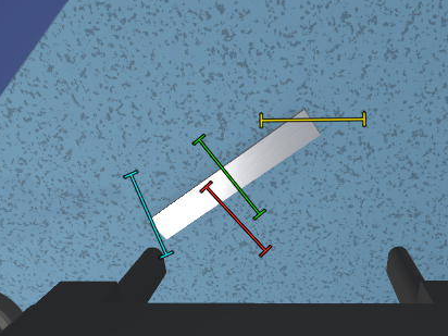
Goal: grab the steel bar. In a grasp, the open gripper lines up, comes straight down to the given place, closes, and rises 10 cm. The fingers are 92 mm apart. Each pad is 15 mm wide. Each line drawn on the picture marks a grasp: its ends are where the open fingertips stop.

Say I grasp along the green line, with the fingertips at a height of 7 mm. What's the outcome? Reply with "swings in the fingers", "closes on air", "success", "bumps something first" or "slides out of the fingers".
success
